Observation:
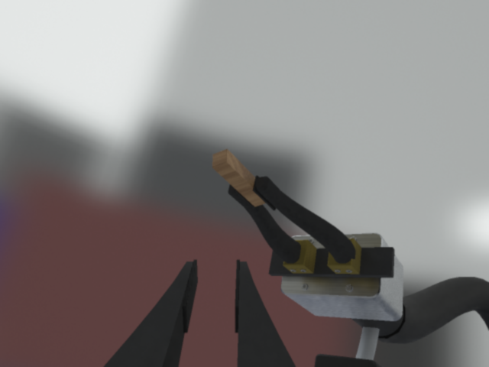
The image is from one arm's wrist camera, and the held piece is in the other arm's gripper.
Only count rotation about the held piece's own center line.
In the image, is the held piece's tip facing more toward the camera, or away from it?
toward

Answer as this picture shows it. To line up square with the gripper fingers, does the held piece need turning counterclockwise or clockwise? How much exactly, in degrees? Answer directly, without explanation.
14 deg clockwise

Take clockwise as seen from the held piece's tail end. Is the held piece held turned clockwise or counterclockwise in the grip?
clockwise

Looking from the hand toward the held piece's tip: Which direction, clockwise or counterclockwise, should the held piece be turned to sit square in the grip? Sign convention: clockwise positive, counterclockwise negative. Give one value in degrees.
-14
